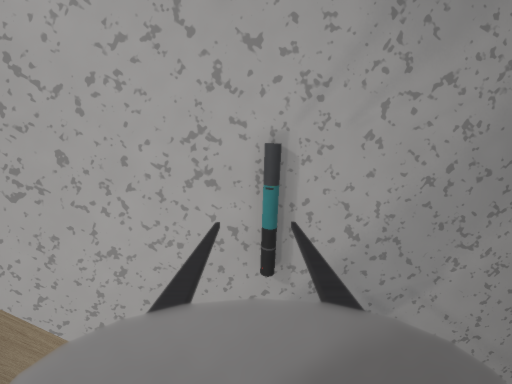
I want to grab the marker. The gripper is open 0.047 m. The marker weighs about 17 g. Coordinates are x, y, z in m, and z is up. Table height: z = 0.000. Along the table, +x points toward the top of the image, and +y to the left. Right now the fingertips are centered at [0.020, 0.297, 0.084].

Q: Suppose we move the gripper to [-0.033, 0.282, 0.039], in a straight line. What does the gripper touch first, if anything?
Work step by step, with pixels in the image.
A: Path of the gripper's tip: [255, 224] to [271, 258]
Height above the table: 0.084 m to 0.039 m
Nothing is in the way.
Answer: Nothing

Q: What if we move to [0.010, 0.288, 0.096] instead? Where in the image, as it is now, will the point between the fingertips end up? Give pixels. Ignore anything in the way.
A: [270, 246]

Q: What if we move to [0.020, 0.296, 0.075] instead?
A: [256, 218]
